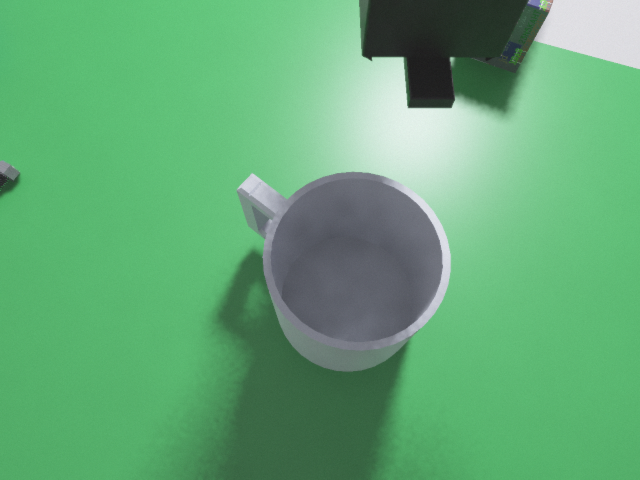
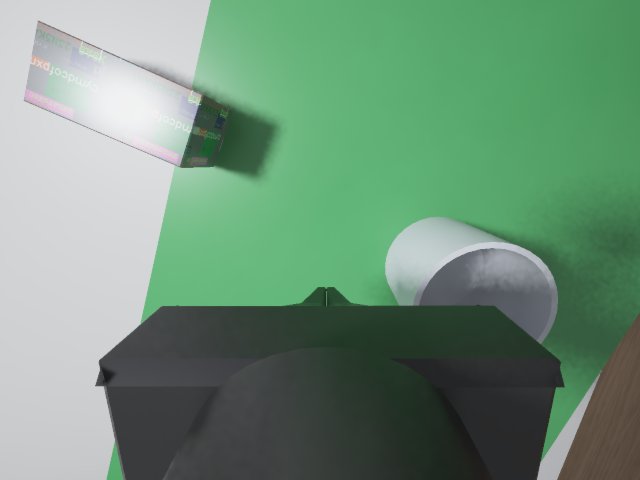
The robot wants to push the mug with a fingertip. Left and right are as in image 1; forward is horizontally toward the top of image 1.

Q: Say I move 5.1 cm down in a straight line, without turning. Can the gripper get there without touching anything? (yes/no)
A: yes
